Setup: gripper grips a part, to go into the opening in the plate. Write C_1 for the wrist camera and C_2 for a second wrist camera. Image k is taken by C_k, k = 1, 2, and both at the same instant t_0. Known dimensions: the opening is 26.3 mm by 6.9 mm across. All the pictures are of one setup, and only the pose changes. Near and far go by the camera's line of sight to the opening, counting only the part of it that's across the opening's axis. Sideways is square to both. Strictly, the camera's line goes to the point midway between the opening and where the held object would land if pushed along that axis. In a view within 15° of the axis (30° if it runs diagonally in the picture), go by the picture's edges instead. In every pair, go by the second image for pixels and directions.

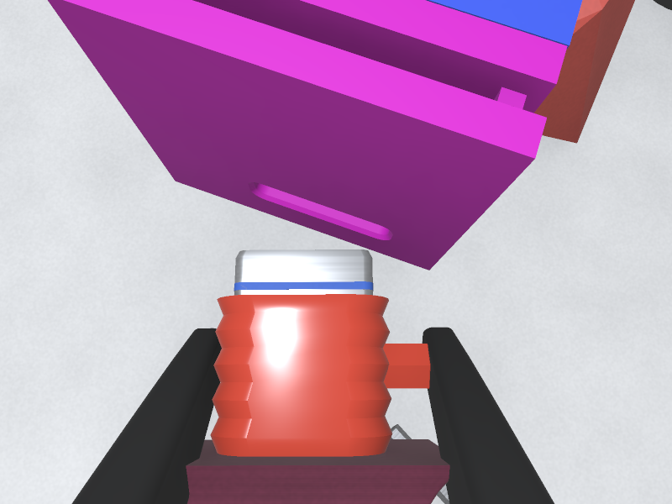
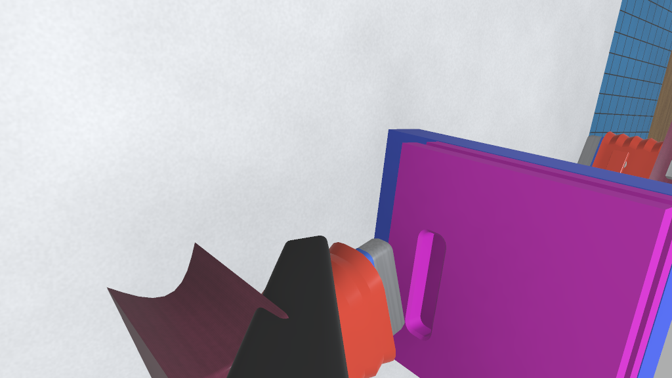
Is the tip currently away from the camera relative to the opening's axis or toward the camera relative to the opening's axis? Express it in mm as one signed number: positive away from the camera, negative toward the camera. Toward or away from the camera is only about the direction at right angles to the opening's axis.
+3.4

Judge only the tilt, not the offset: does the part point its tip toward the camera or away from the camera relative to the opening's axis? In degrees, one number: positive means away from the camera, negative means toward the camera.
-12.5

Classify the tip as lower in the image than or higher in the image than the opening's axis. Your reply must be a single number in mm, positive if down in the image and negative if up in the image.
-3.1

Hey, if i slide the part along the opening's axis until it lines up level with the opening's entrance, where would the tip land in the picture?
(410, 276)

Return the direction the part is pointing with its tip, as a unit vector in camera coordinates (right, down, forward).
[0.76, -0.40, 0.51]

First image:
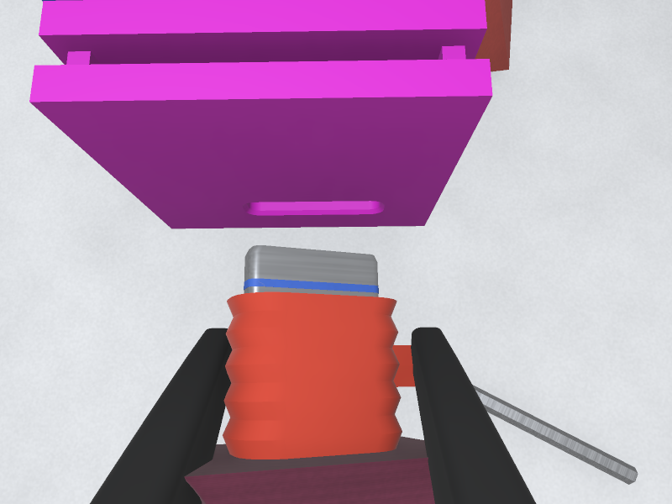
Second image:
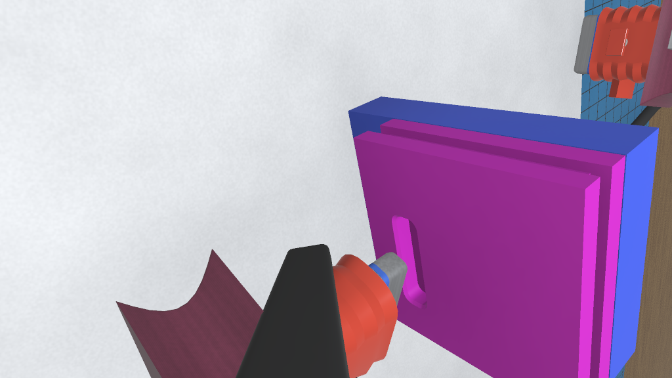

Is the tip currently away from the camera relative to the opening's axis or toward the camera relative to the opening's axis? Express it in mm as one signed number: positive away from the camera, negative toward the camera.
-2.1

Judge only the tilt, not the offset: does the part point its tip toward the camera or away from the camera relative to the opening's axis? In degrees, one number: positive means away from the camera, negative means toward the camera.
-0.3

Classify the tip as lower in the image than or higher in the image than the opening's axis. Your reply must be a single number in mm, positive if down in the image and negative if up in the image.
+2.2

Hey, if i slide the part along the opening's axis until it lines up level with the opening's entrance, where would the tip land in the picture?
(418, 268)

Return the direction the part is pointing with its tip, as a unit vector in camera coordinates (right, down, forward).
[0.76, -0.41, 0.50]

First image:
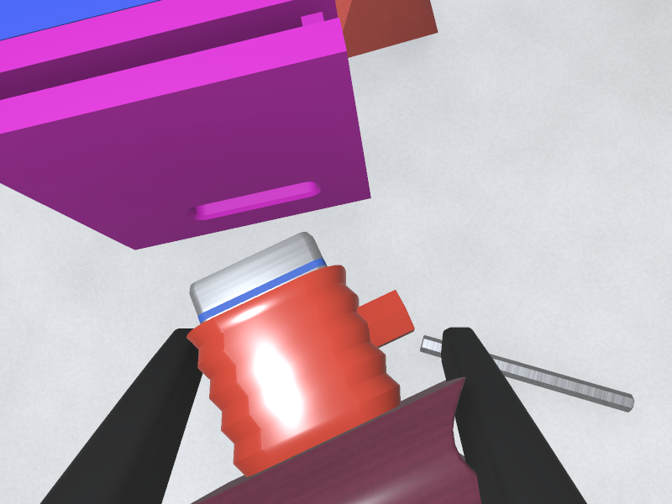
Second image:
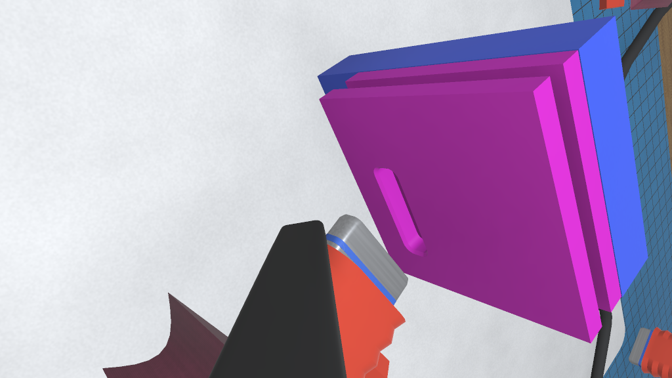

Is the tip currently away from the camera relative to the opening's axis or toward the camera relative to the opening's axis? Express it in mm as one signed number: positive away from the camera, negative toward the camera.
-5.0

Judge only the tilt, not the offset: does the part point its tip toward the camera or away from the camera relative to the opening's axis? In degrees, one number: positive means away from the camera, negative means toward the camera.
-8.3

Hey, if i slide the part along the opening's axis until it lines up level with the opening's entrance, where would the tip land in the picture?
(415, 213)

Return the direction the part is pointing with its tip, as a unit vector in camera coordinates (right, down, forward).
[0.58, -0.74, 0.33]

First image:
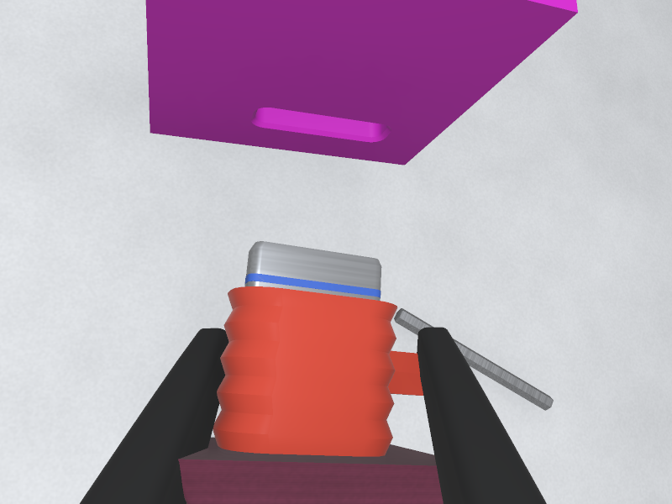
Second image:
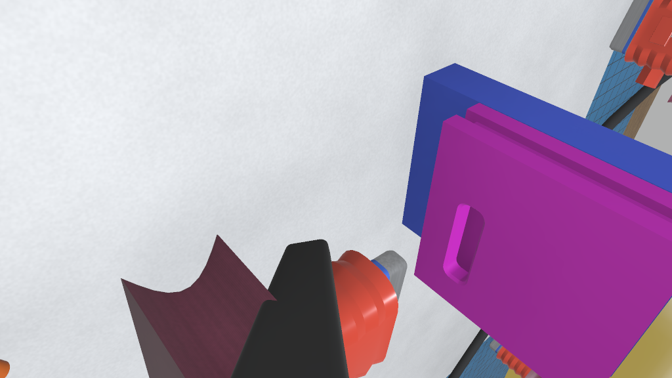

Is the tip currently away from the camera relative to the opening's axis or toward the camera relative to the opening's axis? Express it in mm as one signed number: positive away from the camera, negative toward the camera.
+0.4

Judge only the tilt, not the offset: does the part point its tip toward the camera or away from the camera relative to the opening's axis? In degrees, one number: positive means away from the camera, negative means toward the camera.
+3.8

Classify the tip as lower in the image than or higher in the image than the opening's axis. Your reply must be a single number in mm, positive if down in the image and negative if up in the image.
-2.0

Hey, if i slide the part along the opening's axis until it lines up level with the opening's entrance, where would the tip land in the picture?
(456, 241)

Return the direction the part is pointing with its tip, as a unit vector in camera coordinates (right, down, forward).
[0.75, -0.35, 0.56]

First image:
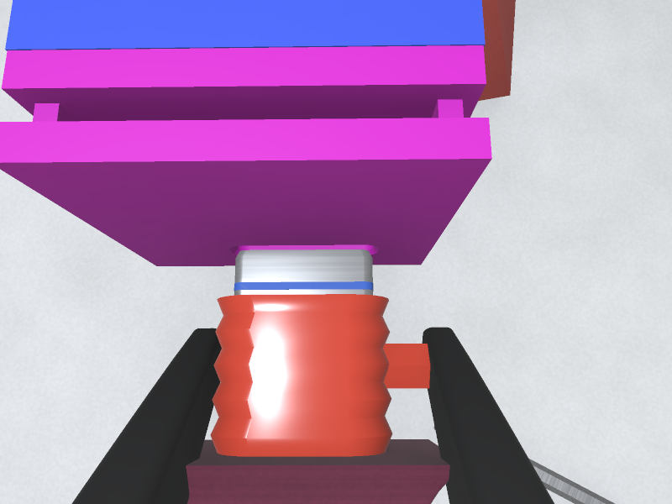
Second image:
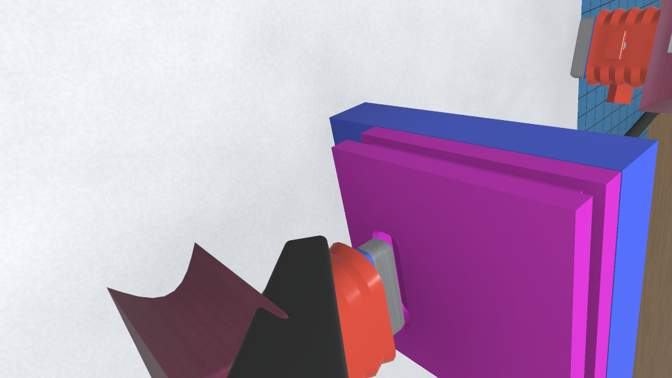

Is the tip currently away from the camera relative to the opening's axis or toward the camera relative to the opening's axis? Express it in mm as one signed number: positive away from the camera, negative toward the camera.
0.0

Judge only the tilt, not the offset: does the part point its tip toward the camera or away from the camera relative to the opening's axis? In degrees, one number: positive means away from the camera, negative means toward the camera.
0.0

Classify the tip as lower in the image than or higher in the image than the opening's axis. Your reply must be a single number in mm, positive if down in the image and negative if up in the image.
0.0

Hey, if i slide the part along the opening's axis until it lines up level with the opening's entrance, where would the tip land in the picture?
(391, 281)

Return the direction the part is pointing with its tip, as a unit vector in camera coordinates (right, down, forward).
[0.76, -0.40, 0.51]

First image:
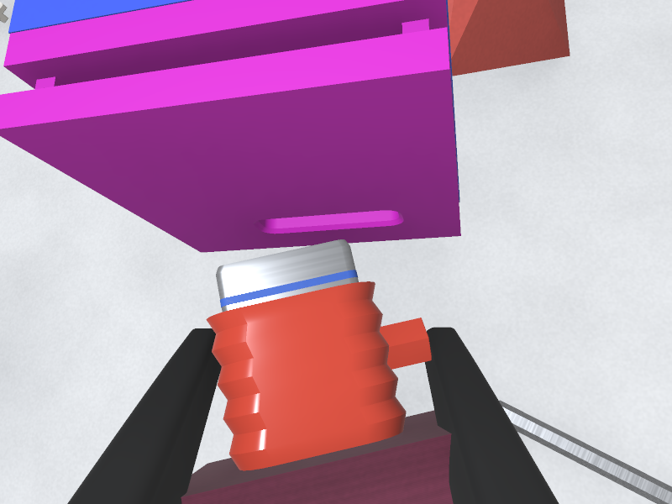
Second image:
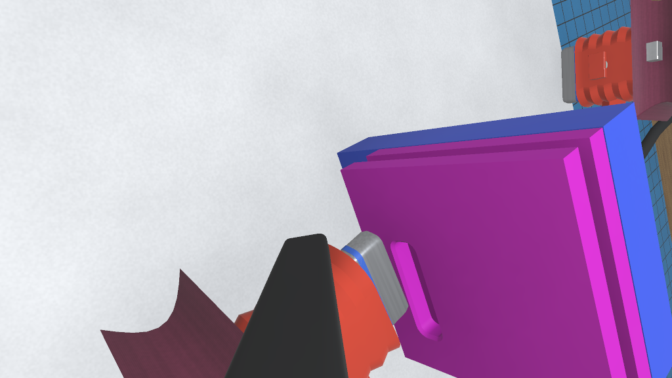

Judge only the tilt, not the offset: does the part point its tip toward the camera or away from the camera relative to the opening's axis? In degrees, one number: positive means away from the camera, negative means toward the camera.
-12.1

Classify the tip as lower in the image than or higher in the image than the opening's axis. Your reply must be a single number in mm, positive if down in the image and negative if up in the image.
-8.0

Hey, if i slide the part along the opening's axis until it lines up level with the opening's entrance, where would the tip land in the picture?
(402, 259)

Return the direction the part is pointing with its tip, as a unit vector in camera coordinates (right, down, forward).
[0.71, -0.58, 0.39]
